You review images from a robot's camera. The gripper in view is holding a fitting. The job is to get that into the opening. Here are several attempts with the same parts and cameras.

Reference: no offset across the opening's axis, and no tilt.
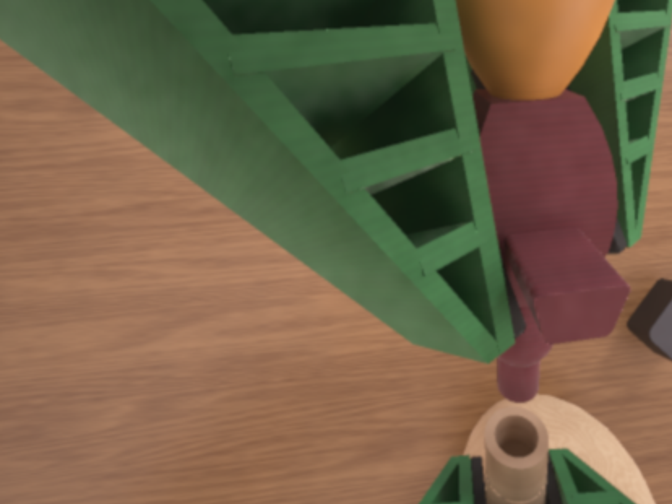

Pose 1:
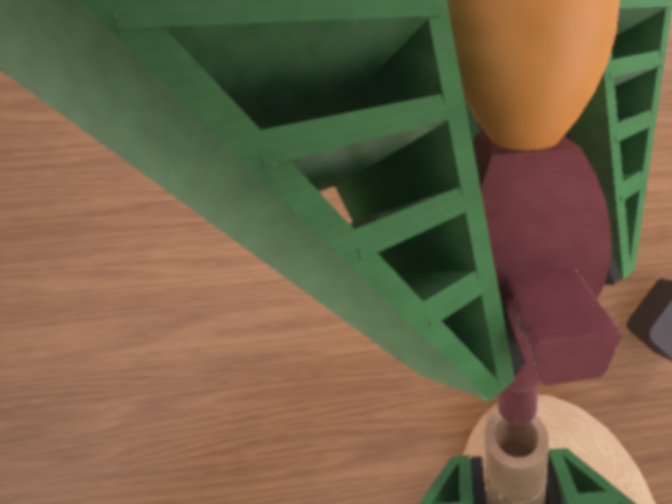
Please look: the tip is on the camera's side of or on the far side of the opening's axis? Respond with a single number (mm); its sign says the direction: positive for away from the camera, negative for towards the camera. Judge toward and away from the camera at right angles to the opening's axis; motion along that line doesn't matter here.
0.4
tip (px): (517, 407)

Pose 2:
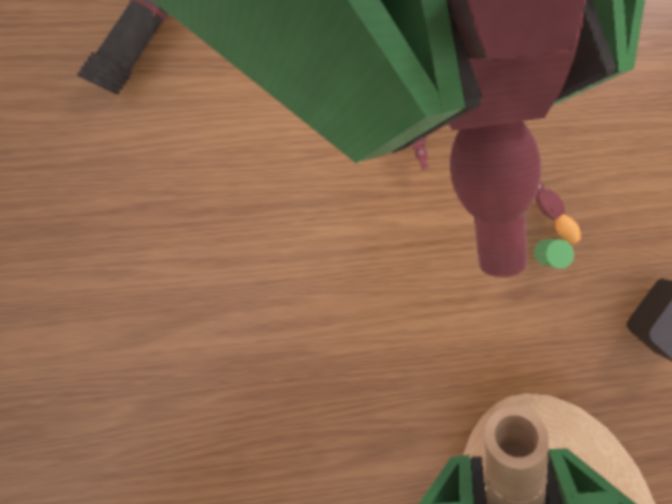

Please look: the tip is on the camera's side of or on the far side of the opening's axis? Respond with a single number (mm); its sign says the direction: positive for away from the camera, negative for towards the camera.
-0.8
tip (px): (503, 264)

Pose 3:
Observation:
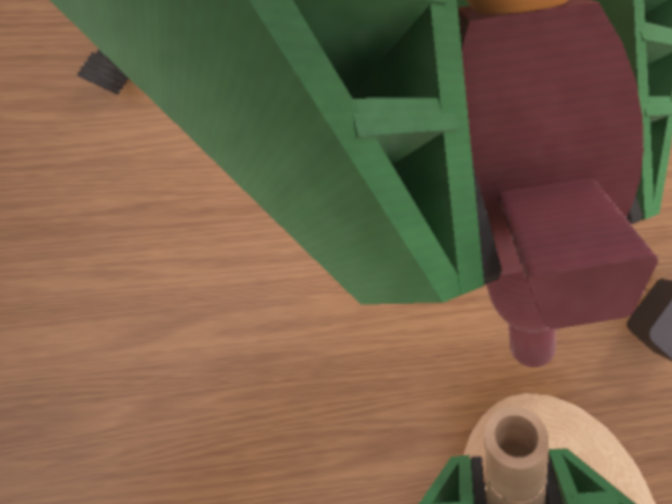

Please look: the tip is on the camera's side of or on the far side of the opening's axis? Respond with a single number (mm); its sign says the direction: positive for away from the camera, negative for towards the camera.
-1.0
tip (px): (532, 348)

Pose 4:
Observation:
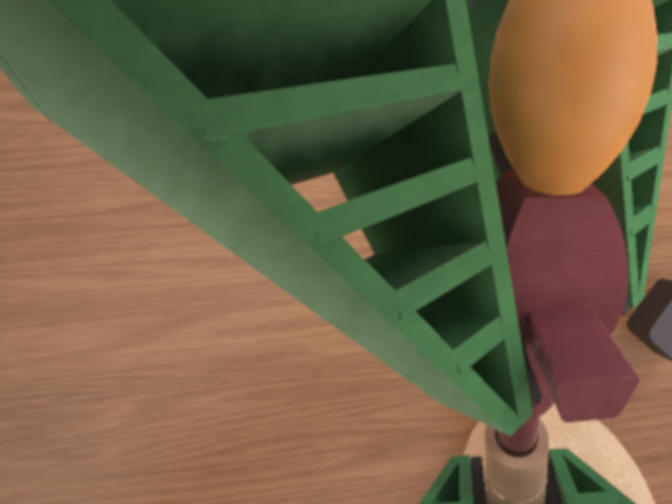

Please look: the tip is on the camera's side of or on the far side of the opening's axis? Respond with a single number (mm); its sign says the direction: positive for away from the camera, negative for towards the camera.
0.0
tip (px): (516, 433)

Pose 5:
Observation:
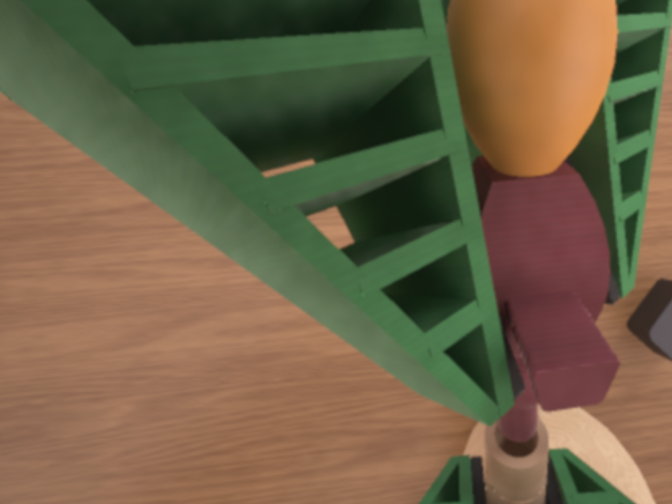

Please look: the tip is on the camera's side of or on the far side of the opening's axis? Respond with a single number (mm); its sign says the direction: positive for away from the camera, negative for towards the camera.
-0.2
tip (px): (517, 423)

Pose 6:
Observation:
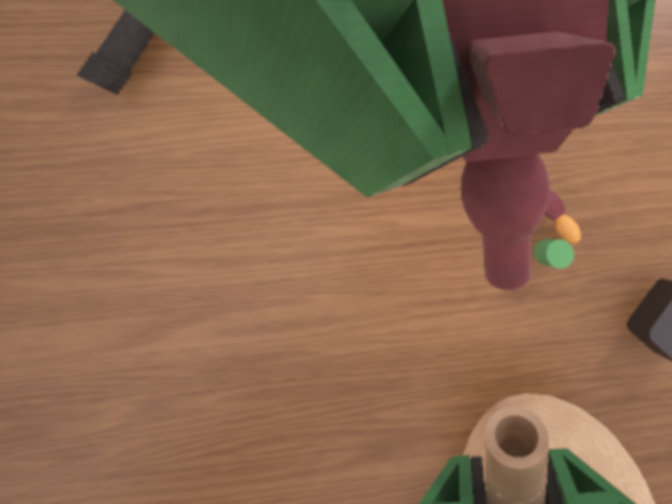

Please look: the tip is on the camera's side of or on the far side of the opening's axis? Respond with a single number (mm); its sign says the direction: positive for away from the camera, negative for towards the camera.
0.8
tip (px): (507, 275)
